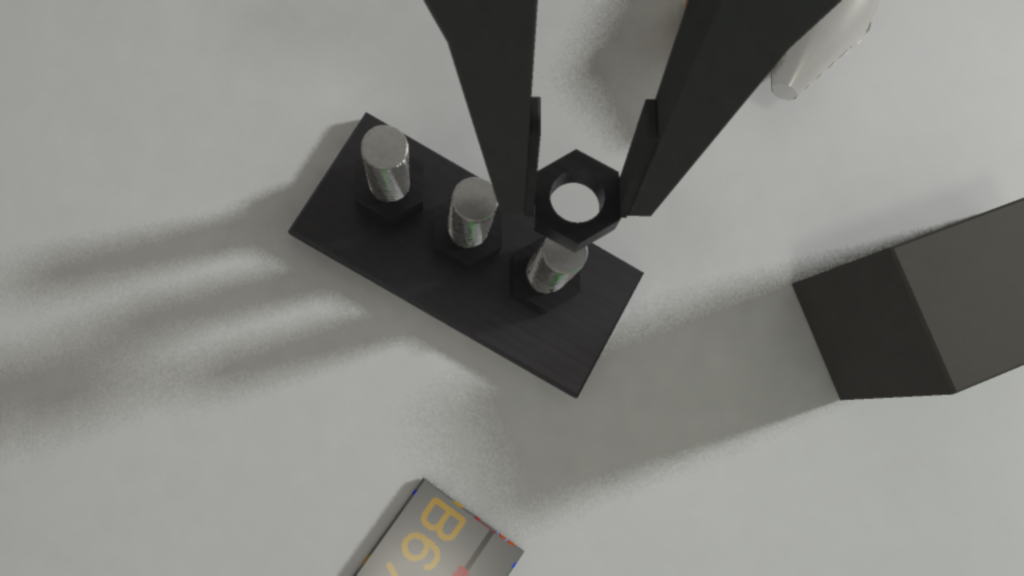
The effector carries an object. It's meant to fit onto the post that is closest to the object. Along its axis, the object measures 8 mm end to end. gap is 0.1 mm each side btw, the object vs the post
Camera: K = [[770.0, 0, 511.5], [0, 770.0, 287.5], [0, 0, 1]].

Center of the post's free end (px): (565, 250)
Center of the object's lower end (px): (573, 207)
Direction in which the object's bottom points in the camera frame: [-0.01, 0.16, 0.99]
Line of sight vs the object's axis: 15.9°
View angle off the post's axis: 16.5°
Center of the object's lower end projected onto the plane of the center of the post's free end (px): (566, 218)
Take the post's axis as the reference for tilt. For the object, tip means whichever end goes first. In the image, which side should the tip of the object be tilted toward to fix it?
Left
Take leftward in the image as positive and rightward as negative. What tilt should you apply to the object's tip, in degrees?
6.3°
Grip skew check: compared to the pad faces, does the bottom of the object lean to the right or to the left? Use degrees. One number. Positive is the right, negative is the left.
0.0
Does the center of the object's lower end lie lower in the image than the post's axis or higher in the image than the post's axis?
Higher
